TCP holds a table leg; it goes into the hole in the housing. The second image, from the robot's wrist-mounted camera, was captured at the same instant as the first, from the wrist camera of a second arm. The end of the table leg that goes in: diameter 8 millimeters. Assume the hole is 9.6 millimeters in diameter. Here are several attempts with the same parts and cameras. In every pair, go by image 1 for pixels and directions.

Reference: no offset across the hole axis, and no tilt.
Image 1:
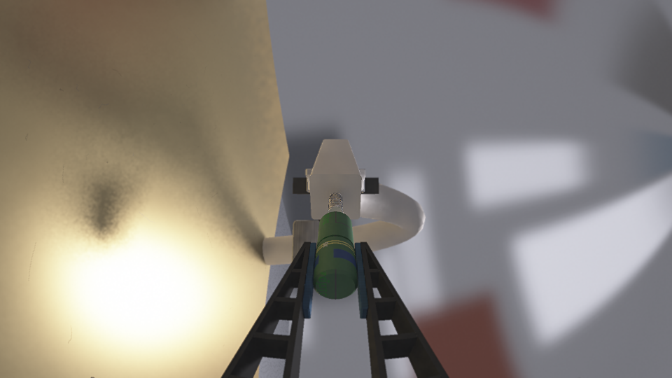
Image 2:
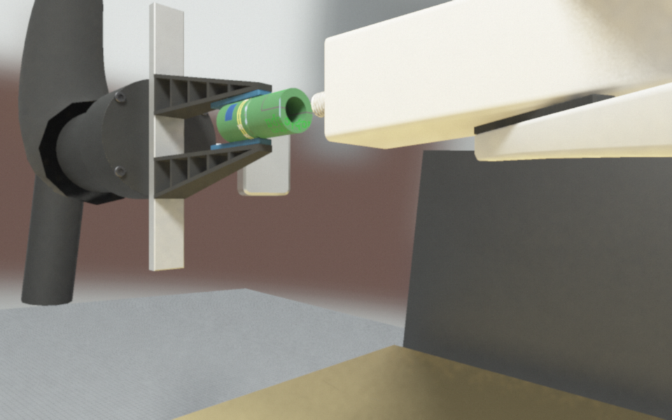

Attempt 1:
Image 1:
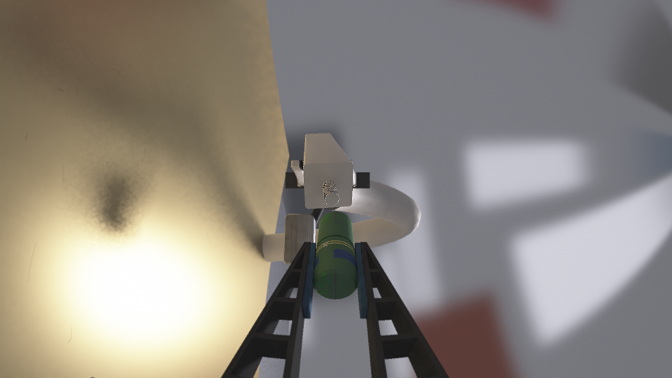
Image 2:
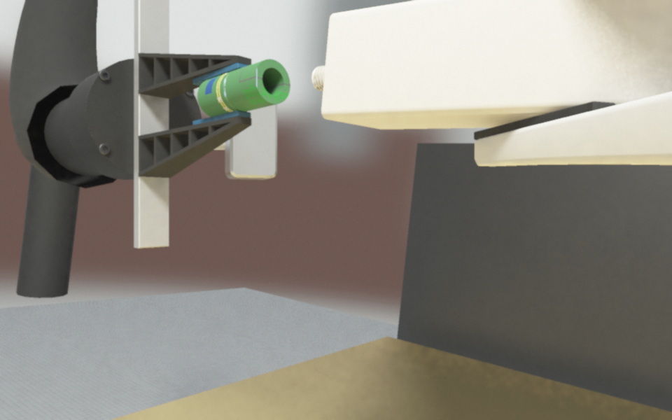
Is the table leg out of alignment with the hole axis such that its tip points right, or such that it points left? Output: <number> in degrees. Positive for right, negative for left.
7.5
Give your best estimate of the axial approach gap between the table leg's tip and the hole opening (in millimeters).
19.4 mm

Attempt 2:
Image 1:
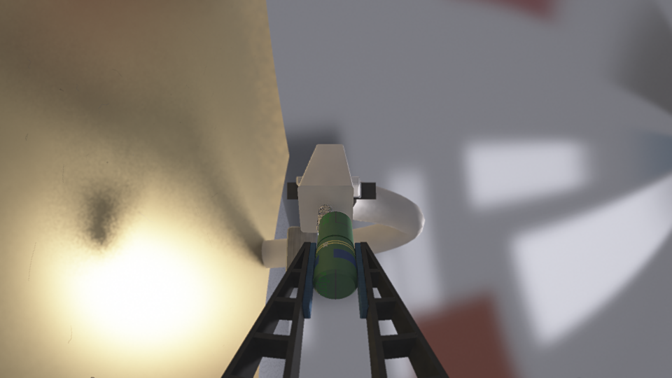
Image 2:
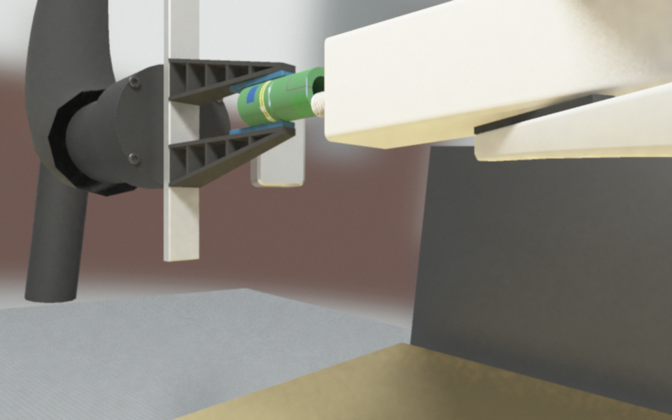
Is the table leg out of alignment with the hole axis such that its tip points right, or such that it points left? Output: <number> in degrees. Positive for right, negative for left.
0.0
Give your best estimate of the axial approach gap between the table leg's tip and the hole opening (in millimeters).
0.2 mm

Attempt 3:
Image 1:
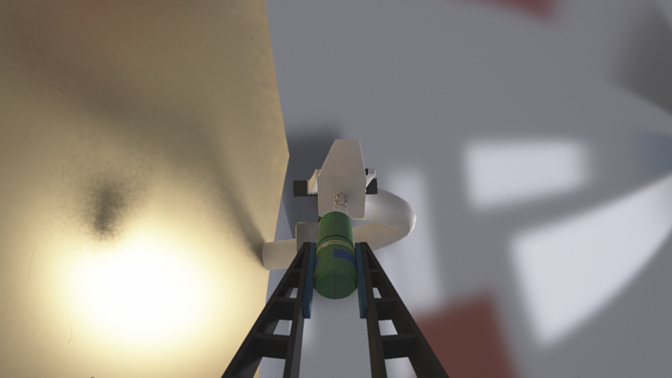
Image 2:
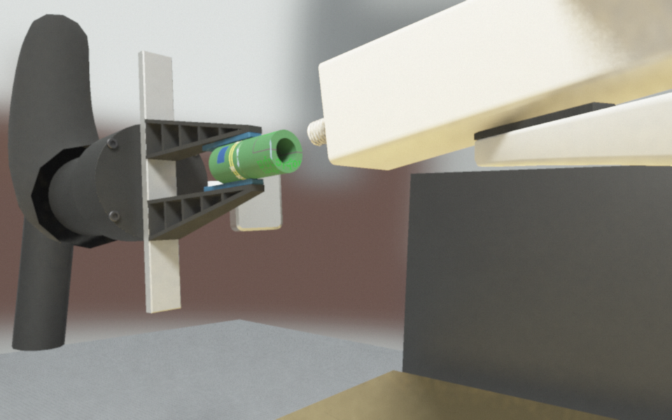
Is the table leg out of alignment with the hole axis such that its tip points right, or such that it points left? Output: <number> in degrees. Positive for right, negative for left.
-4.4
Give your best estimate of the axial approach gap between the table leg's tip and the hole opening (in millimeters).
19.2 mm

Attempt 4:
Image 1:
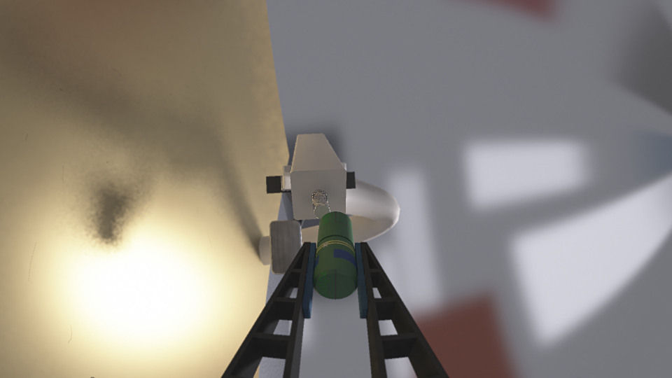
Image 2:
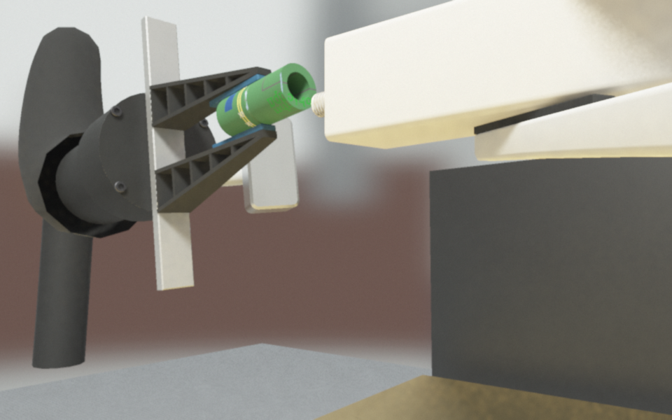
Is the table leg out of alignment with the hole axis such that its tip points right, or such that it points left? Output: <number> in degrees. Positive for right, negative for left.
7.9
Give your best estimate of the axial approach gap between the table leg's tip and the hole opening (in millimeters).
2.9 mm
